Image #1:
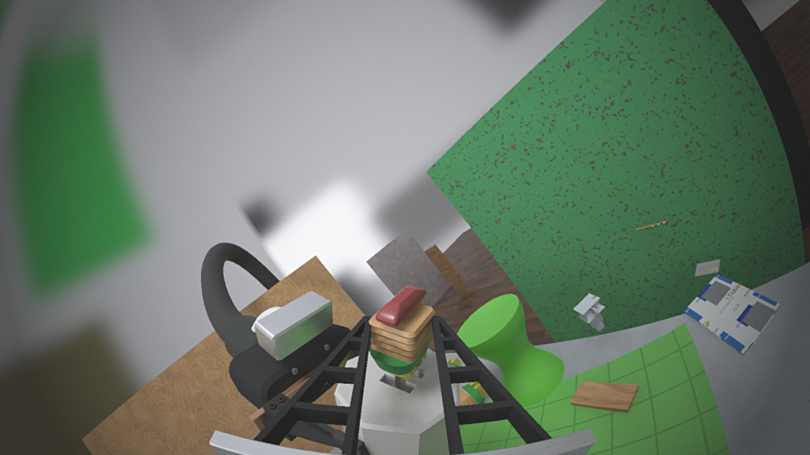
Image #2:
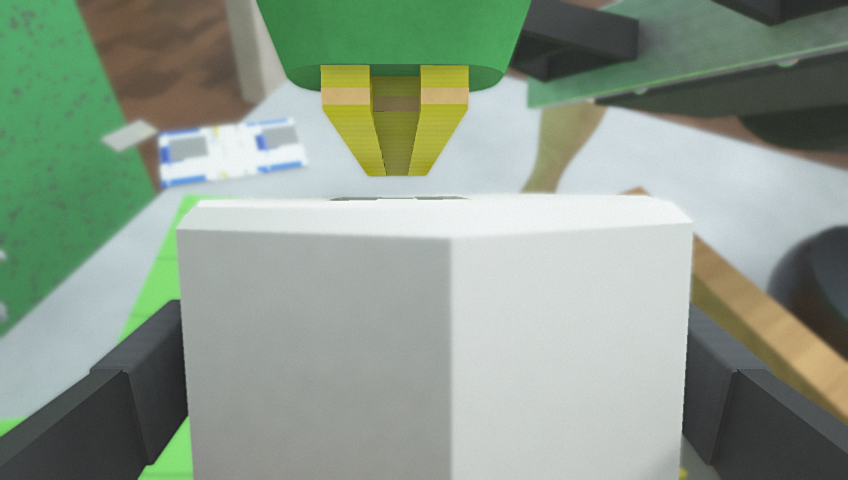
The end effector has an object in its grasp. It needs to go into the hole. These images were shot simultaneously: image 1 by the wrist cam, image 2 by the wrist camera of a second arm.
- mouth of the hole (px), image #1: (403, 376)
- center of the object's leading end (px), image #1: (403, 372)
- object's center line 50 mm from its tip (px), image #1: (402, 299)
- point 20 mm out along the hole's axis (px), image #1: (403, 351)
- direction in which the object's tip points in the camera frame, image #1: [0.00, 0.95, 0.30]
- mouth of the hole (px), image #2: (397, 198)
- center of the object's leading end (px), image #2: (397, 176)
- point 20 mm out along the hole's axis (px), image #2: (395, 64)
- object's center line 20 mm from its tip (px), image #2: (395, 41)
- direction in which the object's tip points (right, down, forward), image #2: [0.01, 0.99, 0.12]
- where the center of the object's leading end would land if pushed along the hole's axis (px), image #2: (397, 198)
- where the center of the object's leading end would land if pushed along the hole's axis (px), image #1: (403, 376)

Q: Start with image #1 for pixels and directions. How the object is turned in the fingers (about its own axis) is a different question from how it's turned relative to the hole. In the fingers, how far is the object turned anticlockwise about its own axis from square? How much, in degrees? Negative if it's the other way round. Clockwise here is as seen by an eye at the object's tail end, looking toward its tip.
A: -29
